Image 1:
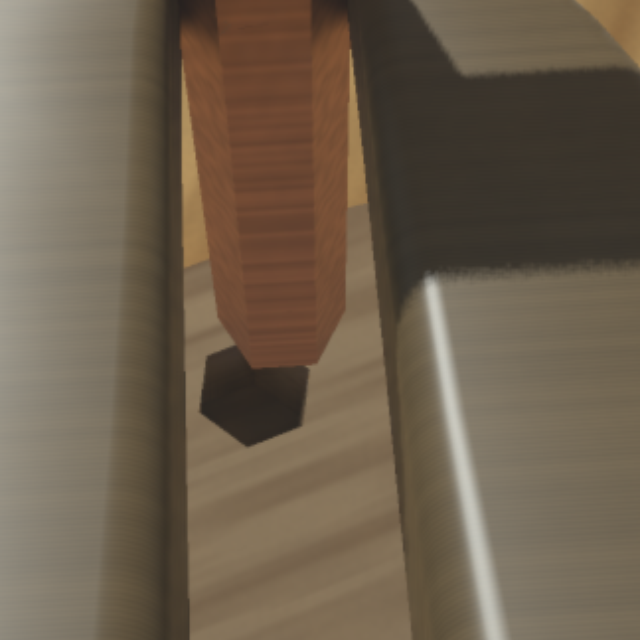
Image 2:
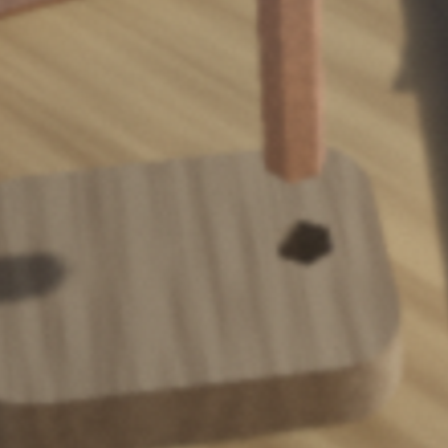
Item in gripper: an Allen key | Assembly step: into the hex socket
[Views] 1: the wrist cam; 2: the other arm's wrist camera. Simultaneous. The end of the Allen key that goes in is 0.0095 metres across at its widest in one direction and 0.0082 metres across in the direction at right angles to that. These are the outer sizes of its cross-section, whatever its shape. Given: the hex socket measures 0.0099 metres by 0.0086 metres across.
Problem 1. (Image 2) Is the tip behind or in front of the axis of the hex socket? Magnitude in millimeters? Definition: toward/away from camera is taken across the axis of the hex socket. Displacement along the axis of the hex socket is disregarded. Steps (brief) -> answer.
Image 2: tip at [294, 165], hex socket at [304, 242]
Image 1: tip at [281, 316], hex socket at [254, 390]
Let g be the gap along the axis, d the offset away from image 2's camera, and s the offset to the right in image 2
s ≈ -1.1 mm
In image 2 it looks 11.2 mm out along the axis: 0.67 g + 0.74 d = 11.2
In image 1 it looks 1.1 mm across the axis (right is positive): -0.91 d - 0.41 s = 1.1
Solving: g = 17.5 mm, d = -0.7 mm
Answer: 0.7 mm in front
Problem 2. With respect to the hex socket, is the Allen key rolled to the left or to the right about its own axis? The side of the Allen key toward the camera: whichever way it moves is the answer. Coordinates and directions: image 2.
left
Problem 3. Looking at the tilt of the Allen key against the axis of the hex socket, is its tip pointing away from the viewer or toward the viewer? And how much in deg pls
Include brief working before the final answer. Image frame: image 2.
If it were straight, the Allen key would be seen about 44° from end-on
It's seen about 50° from end-on
Its top leans 50 - 44 = 6° away from the viewer, so its tip points toward the viewer
Answer: 6° toward
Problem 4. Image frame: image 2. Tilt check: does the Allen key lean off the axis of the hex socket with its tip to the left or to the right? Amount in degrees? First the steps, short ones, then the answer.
Tip at [294, 165]
20 mm back along its center line: [290, 58]
If it were straight, that would be at [292, 66]
The difference has a component of 1.1 px to the left
At about 7.08 px/mm, that's 1.1 / 7.08 = 0.2 mm
Its top leans asin(0.2 / 20) = 1° that way, so its tip points to the right
Answer: 1° right
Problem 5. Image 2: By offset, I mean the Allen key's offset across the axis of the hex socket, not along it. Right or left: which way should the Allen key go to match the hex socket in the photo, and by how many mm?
Right, 1.1 mm
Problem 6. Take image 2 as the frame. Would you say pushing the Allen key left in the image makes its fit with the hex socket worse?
Yes
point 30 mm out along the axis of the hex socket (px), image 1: [278, 236]
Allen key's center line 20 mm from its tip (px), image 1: [275, 208]
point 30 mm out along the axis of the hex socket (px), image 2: [300, 101]
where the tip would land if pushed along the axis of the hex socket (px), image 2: [296, 246]
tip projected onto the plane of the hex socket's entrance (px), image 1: [267, 400]
